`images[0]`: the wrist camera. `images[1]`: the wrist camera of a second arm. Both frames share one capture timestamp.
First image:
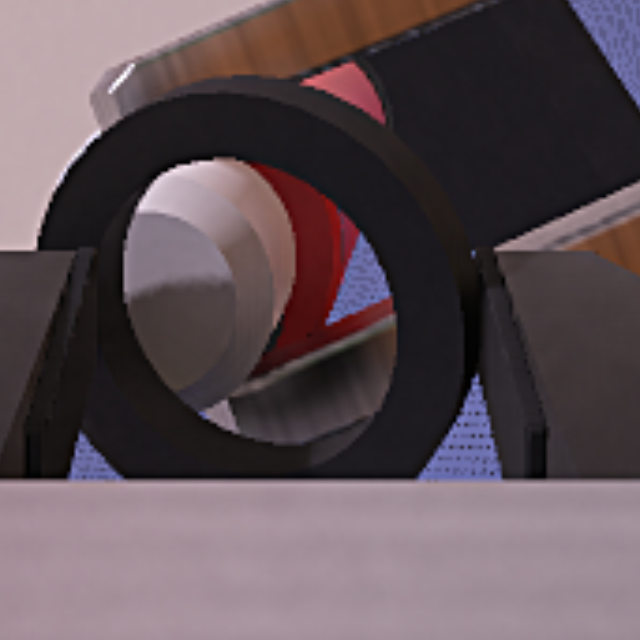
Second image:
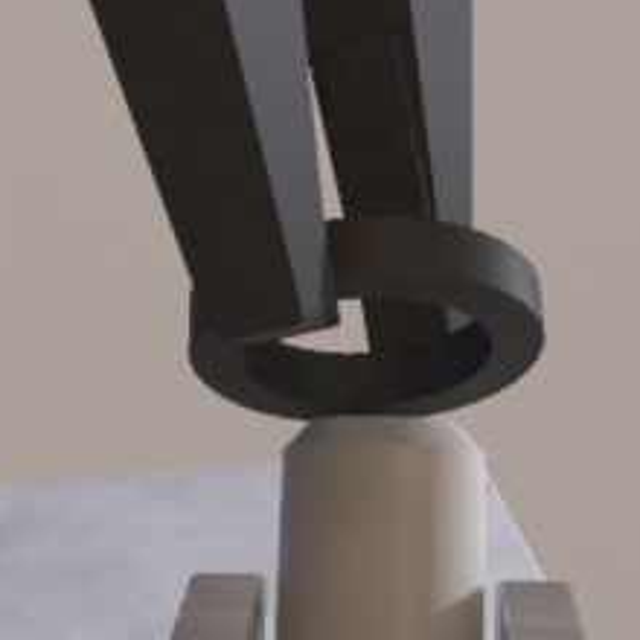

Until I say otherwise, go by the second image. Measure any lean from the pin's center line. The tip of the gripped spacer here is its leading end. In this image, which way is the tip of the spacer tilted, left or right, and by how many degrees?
Right, 4 degrees
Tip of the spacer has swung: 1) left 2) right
2
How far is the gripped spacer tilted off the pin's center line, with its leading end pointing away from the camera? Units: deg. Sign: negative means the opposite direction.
-18
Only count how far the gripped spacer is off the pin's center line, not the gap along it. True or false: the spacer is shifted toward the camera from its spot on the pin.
True
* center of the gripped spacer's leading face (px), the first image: (266, 291)
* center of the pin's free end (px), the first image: (146, 303)
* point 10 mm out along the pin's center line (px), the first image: (116, 339)
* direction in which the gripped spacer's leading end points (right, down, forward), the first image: [0.34, -0.13, 0.93]
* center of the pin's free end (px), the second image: (384, 422)
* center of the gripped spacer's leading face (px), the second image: (367, 354)
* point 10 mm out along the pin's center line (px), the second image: (387, 282)
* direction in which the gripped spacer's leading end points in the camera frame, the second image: [0.05, 0.77, -0.64]
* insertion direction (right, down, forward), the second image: [-0.02, 0.92, -0.38]
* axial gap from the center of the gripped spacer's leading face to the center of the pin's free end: 3.9 mm
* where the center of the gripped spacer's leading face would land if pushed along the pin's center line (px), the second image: (365, 412)
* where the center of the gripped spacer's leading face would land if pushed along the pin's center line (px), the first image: (273, 279)
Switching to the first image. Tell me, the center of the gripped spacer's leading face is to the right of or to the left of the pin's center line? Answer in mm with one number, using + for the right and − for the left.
7.4
